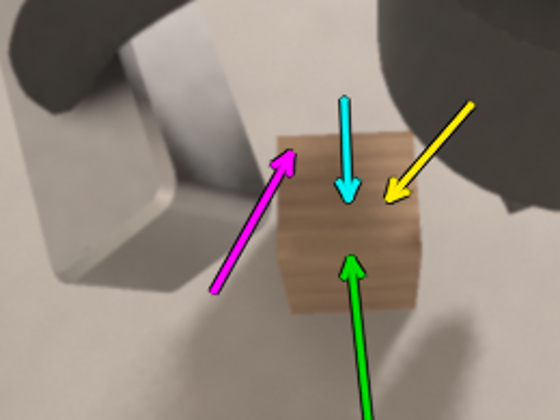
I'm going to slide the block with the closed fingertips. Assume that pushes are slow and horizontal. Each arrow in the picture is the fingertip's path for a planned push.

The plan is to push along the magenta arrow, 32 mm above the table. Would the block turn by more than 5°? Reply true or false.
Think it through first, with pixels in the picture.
The push goes from (214, 290) to (290, 154).
In the picture, it goes mostly up.
The center of mass is at (349, 226). Projected to the push's height, it's at (348, 205).
The push's line passes left of the center of mass.
Pushing up, left of the center of mass, turns it clockwise.
Answer: true
